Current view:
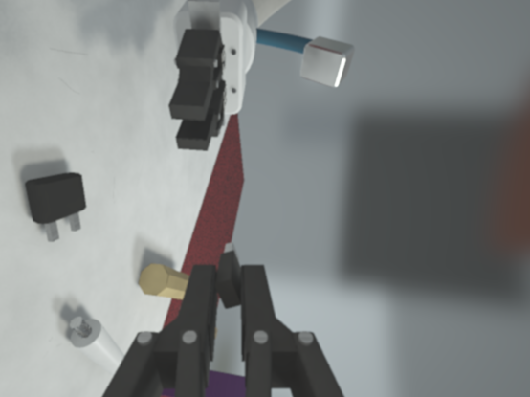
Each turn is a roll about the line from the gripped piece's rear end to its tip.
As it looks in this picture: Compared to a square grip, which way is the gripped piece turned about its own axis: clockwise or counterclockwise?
Counterclockwise

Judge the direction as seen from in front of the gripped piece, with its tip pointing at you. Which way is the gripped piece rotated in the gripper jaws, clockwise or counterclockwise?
Clockwise

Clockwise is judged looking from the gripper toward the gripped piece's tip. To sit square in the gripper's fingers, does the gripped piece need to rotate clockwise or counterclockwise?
Clockwise
